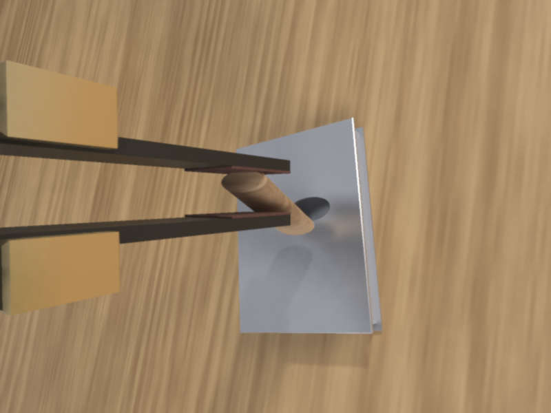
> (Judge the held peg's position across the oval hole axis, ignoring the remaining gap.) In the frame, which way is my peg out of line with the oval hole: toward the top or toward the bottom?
bottom
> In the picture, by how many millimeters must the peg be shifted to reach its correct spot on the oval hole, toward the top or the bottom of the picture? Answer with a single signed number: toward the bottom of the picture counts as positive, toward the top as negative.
-9.9 mm
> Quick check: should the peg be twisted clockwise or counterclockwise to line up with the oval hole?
counterclockwise
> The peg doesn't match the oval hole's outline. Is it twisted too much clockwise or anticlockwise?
clockwise
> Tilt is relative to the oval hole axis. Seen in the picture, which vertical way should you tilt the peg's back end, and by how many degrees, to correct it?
Down, 14°
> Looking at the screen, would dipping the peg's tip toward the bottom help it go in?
No
